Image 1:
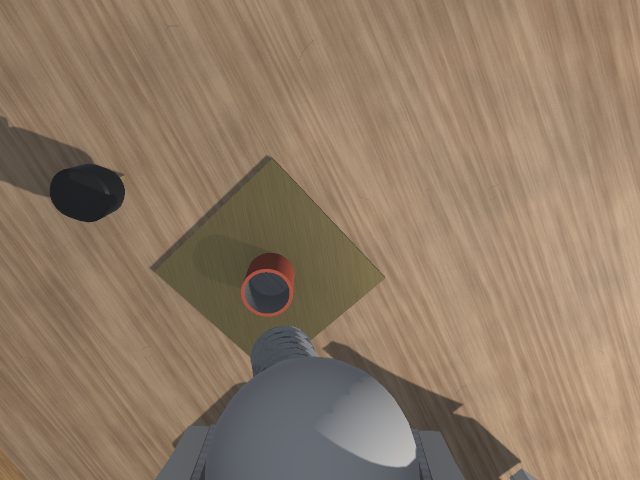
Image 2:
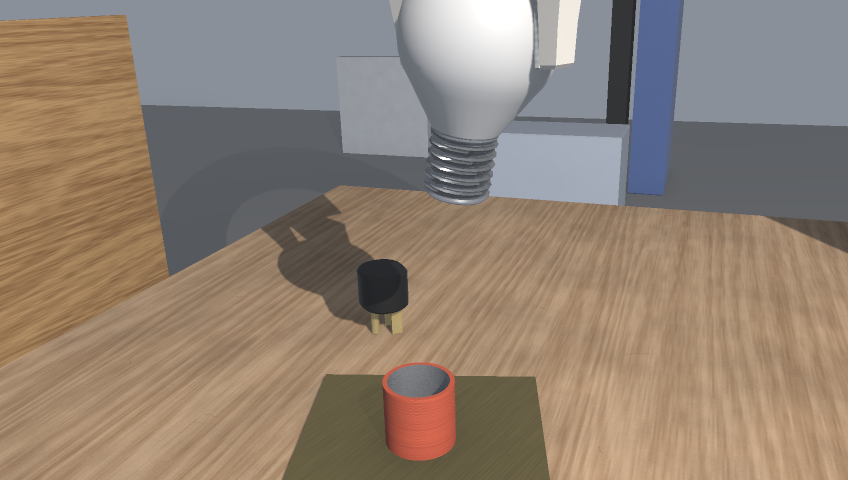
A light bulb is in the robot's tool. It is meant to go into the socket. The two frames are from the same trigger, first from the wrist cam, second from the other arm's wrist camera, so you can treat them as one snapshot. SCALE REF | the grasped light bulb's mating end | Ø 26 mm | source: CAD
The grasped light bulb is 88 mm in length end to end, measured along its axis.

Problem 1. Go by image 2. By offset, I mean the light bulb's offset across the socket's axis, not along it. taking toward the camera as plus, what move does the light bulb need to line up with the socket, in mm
-2 mm
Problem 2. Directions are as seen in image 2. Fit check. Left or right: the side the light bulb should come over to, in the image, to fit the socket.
Left
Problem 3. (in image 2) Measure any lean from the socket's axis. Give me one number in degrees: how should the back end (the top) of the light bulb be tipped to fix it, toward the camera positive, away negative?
-8°
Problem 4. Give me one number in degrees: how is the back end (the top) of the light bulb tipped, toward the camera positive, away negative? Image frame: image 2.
+8°
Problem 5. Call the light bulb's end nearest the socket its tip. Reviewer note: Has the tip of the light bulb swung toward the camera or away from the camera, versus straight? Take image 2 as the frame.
The tip has swung 8° away from the camera.
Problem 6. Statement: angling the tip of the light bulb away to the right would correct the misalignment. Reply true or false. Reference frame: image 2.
true
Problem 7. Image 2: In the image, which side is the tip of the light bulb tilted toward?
Left
